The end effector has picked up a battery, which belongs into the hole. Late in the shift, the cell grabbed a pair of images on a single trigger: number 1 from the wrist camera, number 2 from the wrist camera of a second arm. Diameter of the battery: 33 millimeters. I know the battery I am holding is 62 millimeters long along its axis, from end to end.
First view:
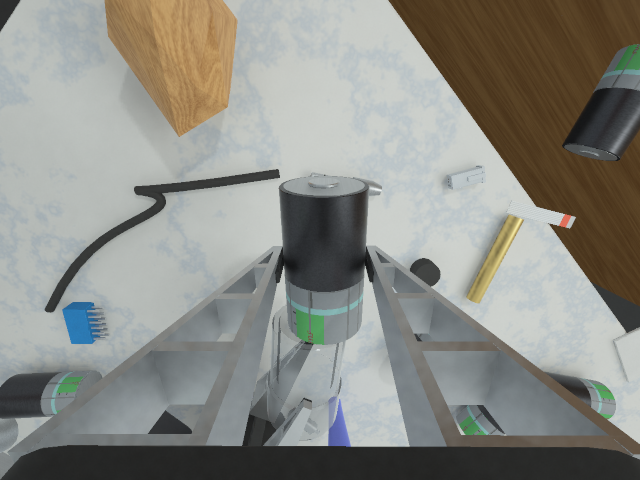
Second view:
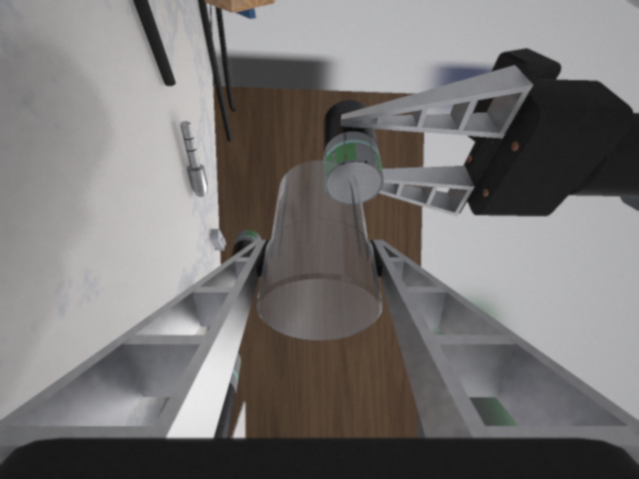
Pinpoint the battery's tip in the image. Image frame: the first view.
(324, 318)
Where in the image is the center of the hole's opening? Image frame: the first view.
(310, 321)
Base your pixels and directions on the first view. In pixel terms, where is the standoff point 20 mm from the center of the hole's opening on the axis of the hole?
(313, 290)
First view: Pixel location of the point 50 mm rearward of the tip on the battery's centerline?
(324, 213)
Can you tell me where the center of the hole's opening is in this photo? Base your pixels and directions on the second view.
(319, 195)
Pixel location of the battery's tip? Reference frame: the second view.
(353, 184)
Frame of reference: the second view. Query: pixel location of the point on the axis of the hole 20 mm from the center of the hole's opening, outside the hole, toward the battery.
(319, 172)
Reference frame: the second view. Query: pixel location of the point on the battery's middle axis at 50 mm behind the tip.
(348, 132)
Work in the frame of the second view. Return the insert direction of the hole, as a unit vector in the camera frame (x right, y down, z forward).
[0.00, 0.72, -0.69]
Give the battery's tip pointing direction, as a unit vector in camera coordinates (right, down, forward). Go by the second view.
[0.00, 0.79, -0.61]
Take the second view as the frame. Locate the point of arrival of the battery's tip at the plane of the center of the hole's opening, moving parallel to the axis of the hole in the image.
(356, 205)
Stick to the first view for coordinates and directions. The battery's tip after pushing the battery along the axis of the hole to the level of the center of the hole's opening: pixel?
(321, 349)
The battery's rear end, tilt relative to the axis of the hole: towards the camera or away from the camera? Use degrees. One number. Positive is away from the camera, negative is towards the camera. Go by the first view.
0
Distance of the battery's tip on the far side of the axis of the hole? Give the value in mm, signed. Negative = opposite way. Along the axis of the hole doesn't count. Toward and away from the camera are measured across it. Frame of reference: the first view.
-18.7
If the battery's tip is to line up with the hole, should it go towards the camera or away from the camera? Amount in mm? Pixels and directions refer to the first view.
away, 18.7 mm
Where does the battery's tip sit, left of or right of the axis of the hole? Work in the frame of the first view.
right
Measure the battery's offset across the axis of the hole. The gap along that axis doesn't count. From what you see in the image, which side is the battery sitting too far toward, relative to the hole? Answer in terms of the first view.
The right
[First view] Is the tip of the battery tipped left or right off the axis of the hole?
right
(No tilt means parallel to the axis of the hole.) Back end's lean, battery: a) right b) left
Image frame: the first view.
b
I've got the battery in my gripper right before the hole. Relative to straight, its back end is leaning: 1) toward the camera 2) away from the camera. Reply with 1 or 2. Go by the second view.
1
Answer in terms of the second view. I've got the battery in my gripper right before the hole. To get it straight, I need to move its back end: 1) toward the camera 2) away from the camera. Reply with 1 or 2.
2
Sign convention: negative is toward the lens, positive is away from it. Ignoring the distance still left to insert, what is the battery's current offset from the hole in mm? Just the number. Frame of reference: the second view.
8.1
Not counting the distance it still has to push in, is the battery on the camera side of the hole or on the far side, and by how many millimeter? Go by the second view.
On the far side, 8.1 mm.
